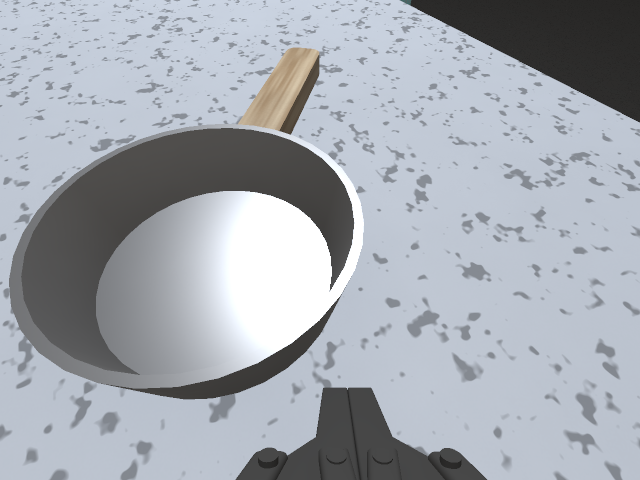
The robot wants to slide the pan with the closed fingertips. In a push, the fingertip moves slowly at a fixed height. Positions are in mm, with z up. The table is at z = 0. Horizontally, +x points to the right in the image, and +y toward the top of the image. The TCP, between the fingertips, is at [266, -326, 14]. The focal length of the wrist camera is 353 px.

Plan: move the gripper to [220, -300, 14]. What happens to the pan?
It slides, and turns clockwise by about 20° (seen from above).
